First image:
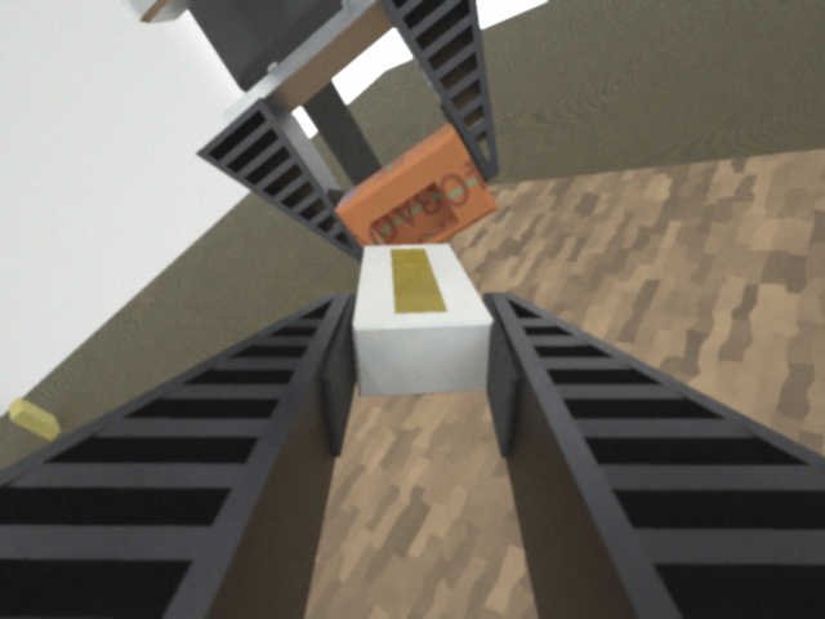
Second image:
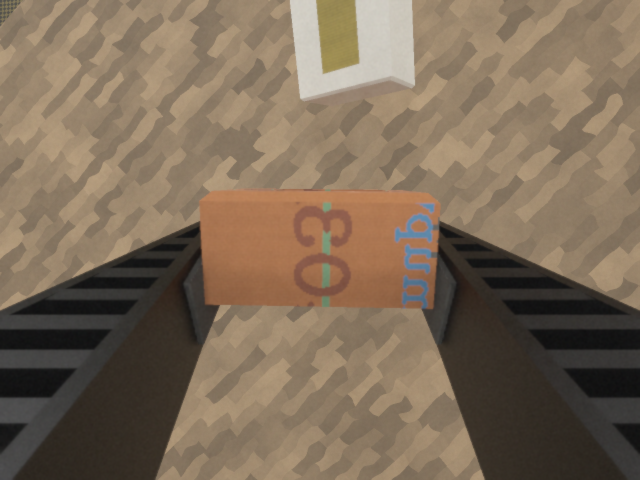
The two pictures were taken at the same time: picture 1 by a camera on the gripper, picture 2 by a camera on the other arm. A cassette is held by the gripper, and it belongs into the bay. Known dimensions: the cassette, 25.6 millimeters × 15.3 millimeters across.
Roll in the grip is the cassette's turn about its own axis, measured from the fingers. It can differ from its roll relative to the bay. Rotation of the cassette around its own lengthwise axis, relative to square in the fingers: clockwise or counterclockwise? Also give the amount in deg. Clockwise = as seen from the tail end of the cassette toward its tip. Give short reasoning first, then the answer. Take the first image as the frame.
Across its tip, its midline runs from (368, 269) to (445, 267)
Square in the fingers, that would run from (368, 269) to (445, 267)
So it's rolled about 0°
So: 0°
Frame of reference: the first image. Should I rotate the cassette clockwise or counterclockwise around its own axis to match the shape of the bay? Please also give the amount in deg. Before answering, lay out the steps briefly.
Across its tip, its midline runs from (368, 269) to (445, 267)
Matched to the bay, that would run from (375, 289) to (439, 247)
So it's rolled about 33° clockwise
So: counterclockwise, 33°
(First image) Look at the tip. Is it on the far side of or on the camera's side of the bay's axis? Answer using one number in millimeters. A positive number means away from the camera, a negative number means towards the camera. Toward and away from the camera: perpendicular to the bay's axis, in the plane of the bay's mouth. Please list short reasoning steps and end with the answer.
The first image: tip at (407, 268), bay at (414, 223)
The second image: tip at (357, 95), bay at (332, 190)
Let g be the gap along the axis, d the offset away from the first image's camera, and s the offset to the right in the first image
s ≈ -2.5 mm
In the first image it looks 14.0 mm out along the axis: 0.29 g + 0.96 d + 0.03 s = 14.0
In the second image it looks 24.6 mm out along the axis: 1.0 g + 0.02 d + 0.01 s = 24.6
Solving: g = 24.5 mm, d = 7.3 mm
So: 7.3
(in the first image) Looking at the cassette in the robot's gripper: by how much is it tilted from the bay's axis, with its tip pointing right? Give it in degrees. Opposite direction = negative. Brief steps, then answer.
Tip at (407, 268)
50 mm back along its center line: (420, 339)
If it were straight, that would be at (404, 360)
The difference has a component of 15.4 px right
At about 4.78 px/mm, that's 15.4 / 4.78 = 3.2 mm
Its tail end leans asin(3.2 / 50) = 4° that way, so its tip points left
So: -4
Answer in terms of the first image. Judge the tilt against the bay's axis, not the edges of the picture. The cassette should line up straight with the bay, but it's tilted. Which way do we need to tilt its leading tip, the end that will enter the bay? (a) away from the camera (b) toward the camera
b
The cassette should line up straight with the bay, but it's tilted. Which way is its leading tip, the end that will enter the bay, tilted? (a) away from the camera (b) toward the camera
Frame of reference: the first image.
a
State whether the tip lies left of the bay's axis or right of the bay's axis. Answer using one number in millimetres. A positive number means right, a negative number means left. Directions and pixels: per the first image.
-2.5
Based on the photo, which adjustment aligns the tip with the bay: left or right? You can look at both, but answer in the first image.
right
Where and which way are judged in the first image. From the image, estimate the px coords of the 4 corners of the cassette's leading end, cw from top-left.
(367, 247), (445, 245), (445, 288), (369, 290)
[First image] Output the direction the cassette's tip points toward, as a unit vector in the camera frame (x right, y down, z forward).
[-0.07, -0.38, 0.92]
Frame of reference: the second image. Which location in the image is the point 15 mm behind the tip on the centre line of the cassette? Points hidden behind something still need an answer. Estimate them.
(352, 31)
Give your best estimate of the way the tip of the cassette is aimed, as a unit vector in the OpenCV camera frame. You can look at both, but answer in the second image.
[0.10, 0.97, 0.21]
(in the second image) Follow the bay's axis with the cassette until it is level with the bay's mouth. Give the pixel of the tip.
(354, 189)
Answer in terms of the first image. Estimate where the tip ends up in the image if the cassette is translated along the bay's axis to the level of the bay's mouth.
(407, 242)
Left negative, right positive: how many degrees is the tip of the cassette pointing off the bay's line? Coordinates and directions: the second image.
6°
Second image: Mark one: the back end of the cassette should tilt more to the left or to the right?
right
